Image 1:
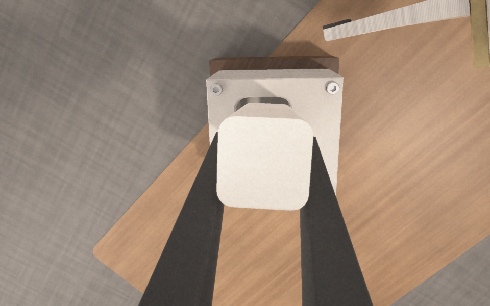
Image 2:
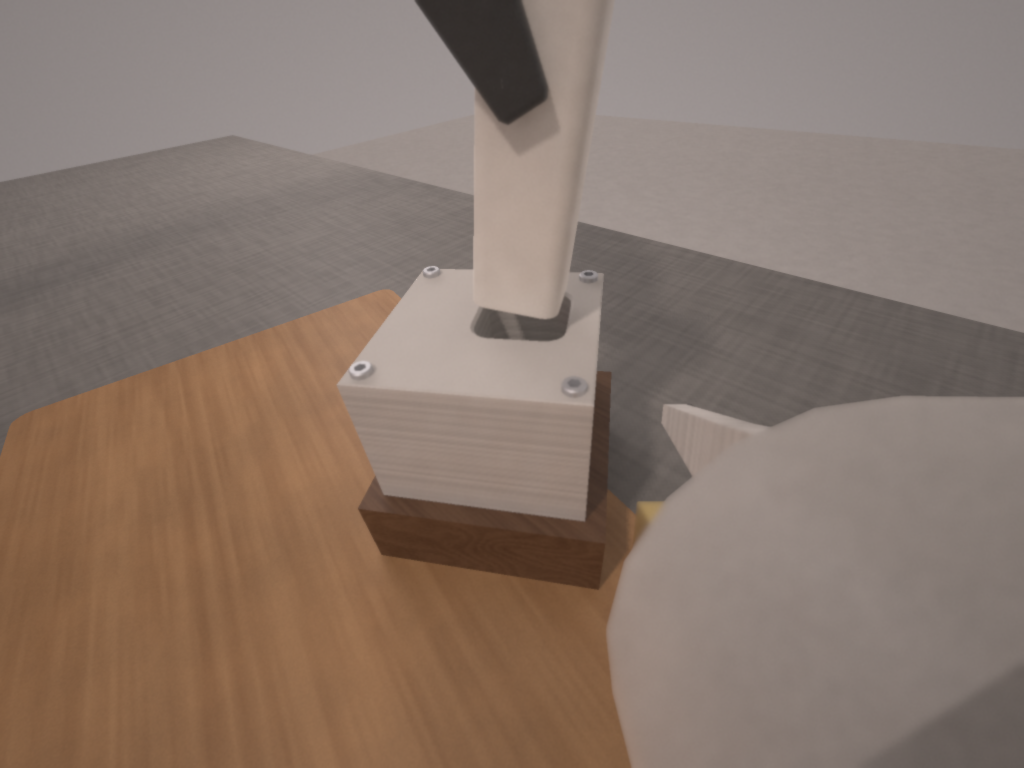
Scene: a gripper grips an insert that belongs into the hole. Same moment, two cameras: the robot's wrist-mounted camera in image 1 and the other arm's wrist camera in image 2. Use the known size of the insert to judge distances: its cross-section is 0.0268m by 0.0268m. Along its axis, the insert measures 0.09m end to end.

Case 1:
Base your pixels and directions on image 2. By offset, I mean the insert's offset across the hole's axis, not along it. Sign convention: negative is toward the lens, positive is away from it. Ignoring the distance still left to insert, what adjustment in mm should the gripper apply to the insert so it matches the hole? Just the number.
1.8

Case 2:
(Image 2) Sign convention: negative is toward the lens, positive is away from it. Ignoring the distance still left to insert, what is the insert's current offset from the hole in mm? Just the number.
-1.8

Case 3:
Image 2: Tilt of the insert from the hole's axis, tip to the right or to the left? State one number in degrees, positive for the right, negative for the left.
-7

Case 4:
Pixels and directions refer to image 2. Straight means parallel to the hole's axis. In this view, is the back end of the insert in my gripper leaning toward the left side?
No

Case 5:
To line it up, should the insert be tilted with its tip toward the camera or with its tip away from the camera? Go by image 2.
Tilt it 2° with its tip toward the camera.

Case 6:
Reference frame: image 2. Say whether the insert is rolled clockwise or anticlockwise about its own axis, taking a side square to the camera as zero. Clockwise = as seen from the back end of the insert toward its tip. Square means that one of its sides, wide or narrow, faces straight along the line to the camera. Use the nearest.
clockwise

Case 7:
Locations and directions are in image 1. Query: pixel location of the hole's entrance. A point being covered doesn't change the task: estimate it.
(263, 124)

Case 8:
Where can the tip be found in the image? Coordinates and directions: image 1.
(266, 128)

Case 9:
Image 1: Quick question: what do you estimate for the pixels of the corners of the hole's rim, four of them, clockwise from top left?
(235, 97), (291, 97), (290, 150), (236, 150)

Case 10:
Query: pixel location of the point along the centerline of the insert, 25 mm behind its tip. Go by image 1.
(265, 134)

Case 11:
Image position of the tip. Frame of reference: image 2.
(522, 291)

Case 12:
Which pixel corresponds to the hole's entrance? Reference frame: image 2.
(523, 312)

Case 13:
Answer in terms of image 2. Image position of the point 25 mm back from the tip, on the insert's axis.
(529, 213)

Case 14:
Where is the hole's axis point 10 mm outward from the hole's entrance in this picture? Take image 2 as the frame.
(522, 285)

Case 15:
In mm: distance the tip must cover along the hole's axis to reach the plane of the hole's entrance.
9.0 mm

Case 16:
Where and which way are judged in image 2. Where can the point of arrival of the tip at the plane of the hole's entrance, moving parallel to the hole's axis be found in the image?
(523, 315)

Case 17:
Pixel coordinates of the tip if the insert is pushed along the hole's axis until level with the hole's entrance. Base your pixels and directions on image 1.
(266, 124)
